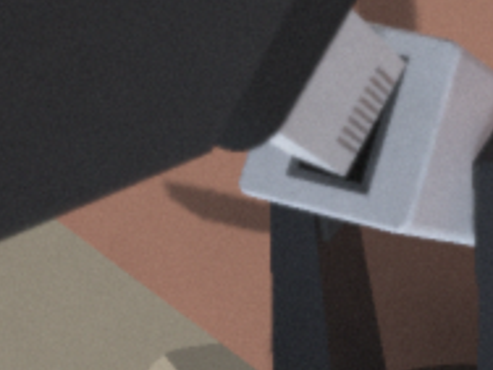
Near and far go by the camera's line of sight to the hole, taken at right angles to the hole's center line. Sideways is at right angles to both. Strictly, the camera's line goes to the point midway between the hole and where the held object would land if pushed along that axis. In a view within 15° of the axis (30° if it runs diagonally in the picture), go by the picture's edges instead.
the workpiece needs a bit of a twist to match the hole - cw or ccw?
ccw

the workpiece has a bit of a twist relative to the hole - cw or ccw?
cw

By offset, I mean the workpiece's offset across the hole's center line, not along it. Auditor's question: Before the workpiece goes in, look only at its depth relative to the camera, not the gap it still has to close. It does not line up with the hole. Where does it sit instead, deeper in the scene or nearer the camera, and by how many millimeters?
Nearer the camera, 2 mm

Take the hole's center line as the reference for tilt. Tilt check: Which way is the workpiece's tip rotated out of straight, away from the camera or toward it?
The tip is rotated 7° toward the camera.

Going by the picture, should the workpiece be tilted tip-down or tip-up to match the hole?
tip-up

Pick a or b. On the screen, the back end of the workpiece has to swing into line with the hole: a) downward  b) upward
a

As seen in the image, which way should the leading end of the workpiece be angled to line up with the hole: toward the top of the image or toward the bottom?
top
